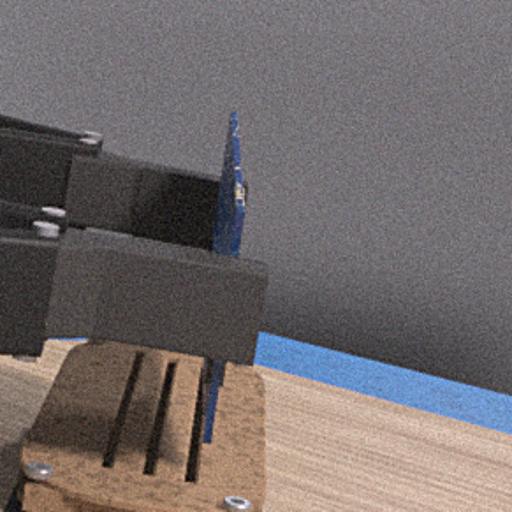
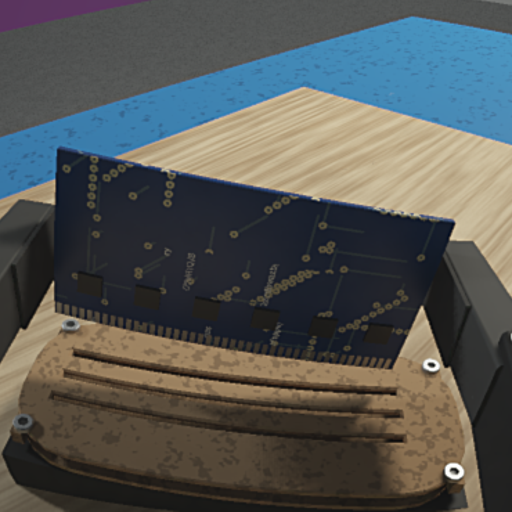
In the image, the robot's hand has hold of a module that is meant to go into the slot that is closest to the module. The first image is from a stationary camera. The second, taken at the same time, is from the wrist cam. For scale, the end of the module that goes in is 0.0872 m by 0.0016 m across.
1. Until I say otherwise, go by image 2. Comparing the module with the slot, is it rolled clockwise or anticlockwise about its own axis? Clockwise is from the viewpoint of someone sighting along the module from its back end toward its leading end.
Anticlockwise

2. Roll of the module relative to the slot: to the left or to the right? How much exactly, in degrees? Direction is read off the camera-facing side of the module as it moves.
2.7° right

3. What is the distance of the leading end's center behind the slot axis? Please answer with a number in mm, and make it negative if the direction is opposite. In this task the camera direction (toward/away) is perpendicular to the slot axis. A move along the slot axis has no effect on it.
+0.5

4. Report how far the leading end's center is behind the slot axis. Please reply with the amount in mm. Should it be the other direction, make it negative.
+0.5

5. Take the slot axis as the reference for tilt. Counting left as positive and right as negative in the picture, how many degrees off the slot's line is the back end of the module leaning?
-6.2°

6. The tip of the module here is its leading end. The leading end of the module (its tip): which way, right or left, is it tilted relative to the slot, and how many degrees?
Left, 6.2°

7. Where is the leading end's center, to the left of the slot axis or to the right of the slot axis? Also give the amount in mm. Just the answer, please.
2.5 mm left

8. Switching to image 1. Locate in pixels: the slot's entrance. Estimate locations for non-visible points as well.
x=198, y=413

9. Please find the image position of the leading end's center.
x=207, y=360

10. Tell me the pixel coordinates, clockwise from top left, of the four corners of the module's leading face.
x=204, y=297, x=210, y=298, x=210, y=440, x=202, y=438

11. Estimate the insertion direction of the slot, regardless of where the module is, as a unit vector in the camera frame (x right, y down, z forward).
[-0.11, 0.99, 0.09]

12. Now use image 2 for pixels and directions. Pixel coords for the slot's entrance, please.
x=232, y=378

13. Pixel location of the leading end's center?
x=224, y=347

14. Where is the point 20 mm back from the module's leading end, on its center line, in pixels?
x=238, y=287

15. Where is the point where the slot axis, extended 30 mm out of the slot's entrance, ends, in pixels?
x=239, y=294

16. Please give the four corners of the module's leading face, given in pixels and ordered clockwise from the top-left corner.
x=64, y=310, x=383, y=365, x=384, y=369, x=62, y=314

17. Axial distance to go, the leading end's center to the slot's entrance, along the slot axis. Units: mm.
11.5 mm

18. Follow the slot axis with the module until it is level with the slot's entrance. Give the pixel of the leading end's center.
x=223, y=376

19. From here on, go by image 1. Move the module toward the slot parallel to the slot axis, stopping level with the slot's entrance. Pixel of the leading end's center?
x=200, y=410

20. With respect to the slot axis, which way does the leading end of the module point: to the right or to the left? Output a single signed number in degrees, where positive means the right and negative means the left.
-1.0
